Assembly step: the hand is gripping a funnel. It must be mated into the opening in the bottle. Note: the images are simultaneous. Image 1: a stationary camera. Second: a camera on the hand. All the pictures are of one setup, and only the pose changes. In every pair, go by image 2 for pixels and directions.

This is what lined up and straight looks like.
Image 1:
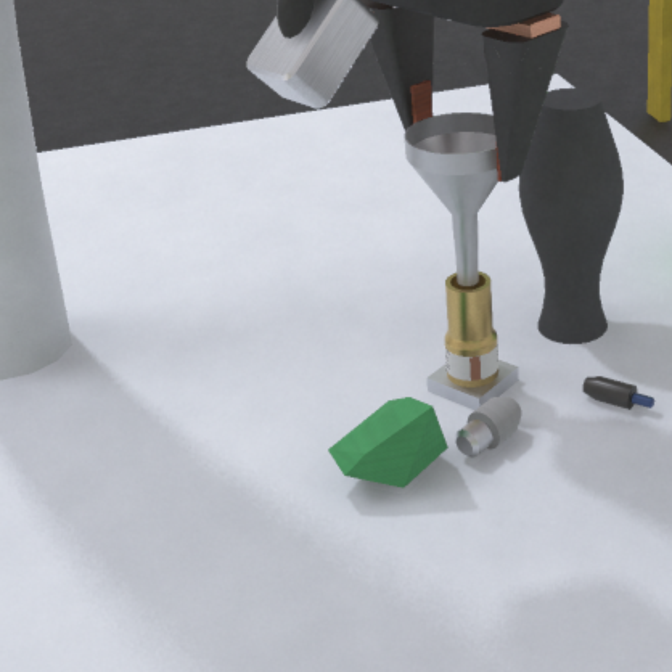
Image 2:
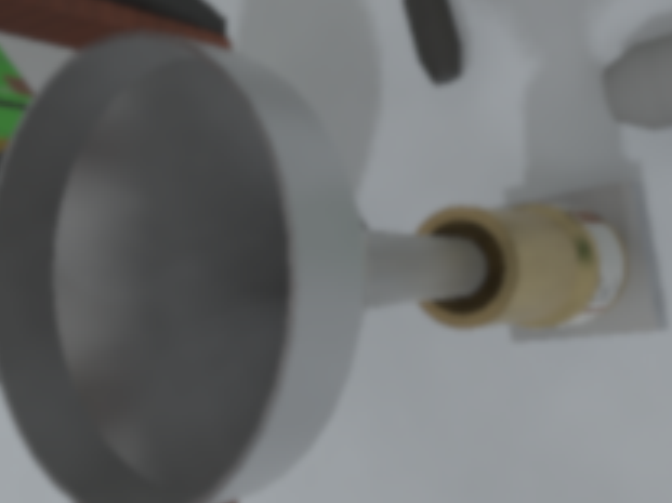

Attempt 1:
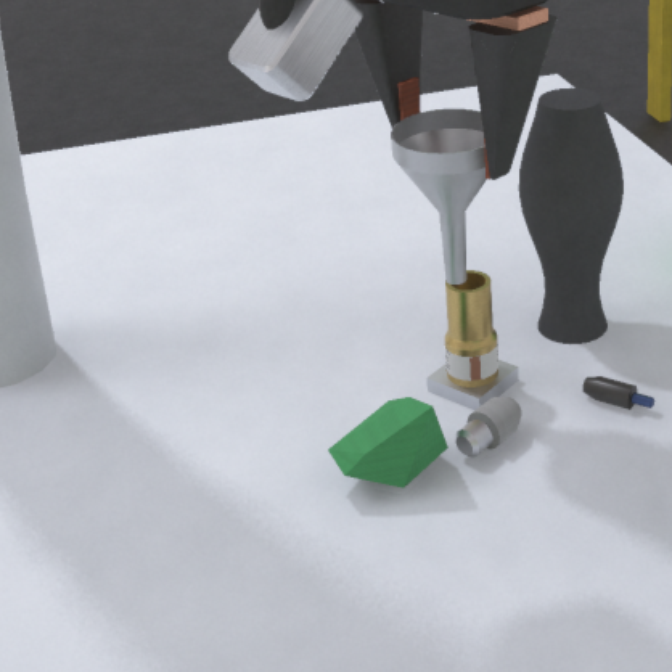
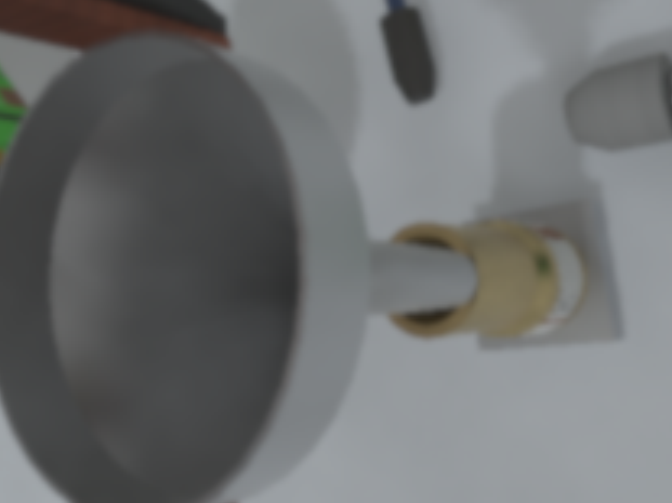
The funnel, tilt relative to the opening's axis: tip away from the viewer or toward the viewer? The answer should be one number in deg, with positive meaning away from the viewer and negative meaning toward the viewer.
1

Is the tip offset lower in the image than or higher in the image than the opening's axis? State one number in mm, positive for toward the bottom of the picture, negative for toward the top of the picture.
-0.1
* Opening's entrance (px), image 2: [424, 280]
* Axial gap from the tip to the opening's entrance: 4.7 mm

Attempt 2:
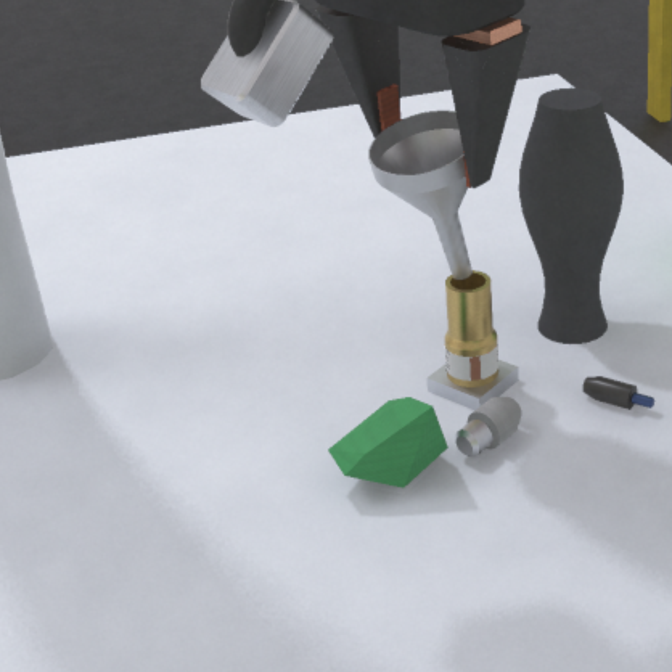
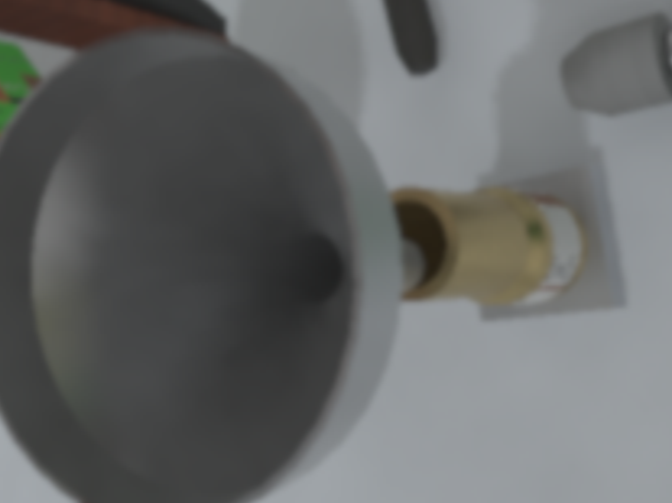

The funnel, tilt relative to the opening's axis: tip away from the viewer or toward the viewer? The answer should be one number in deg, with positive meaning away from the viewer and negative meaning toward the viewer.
14

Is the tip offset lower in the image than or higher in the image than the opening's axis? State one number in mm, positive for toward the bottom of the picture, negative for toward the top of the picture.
4.0
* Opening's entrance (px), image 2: [407, 244]
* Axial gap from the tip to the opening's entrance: 3.1 mm

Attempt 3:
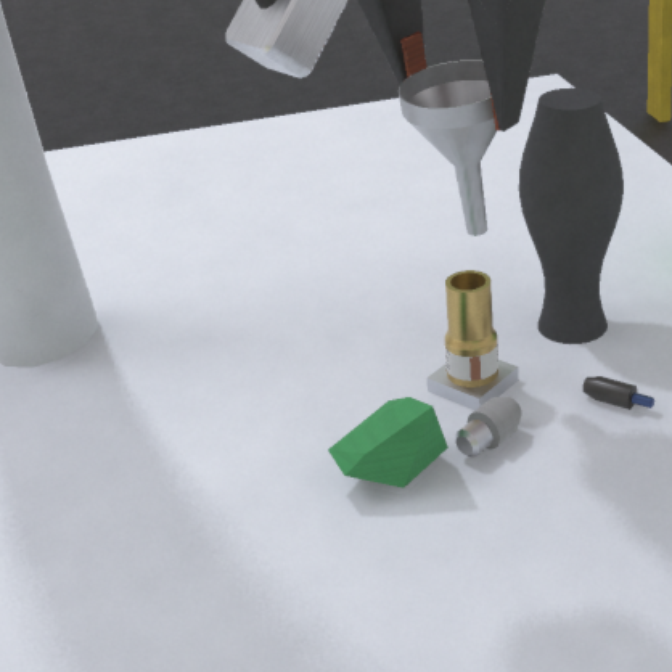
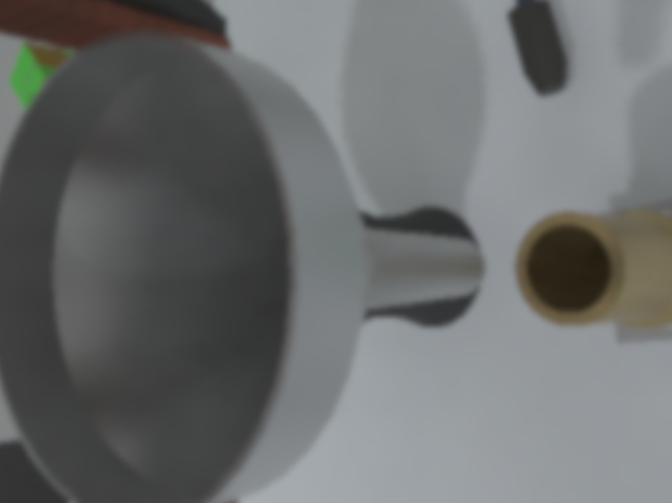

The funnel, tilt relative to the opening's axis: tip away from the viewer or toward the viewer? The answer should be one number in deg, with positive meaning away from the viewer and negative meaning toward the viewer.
7

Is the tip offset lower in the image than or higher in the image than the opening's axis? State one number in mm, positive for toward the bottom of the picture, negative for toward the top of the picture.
-0.3
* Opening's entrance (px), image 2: [567, 268]
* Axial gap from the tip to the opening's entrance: 25.0 mm

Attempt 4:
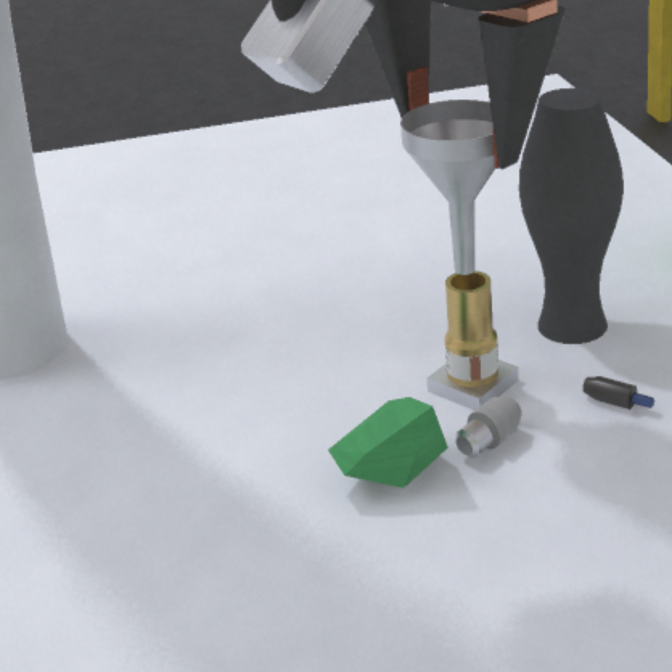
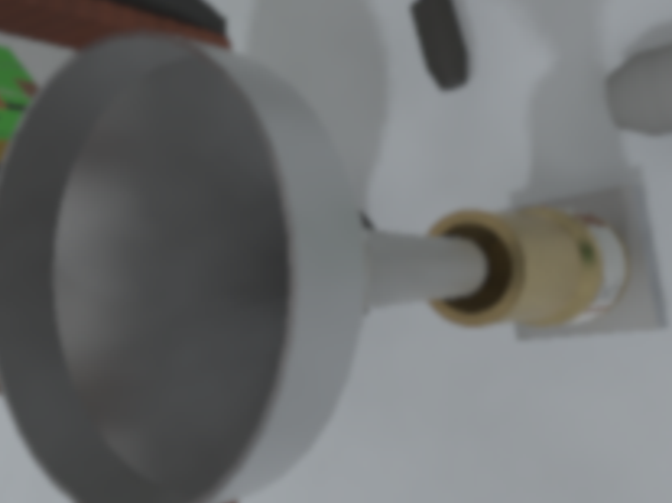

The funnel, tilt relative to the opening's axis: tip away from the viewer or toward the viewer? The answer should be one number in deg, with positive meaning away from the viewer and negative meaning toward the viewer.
0

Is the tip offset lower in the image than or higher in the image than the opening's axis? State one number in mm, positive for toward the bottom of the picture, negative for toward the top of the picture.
-0.2
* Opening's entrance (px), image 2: [468, 268]
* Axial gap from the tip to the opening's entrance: 7.4 mm

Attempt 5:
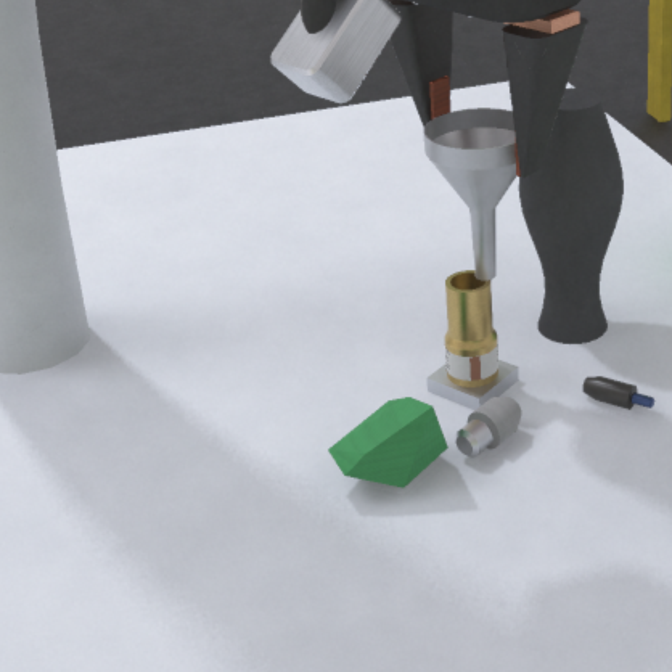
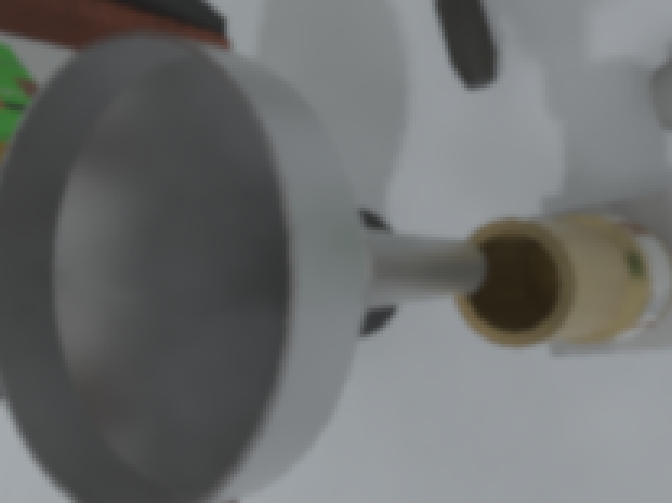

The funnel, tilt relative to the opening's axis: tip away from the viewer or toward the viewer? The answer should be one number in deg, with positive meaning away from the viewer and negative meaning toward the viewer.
0

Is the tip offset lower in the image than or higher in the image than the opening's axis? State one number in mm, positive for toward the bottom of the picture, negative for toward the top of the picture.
-3.1
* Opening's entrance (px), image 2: [510, 282]
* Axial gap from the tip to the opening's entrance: 0.1 mm
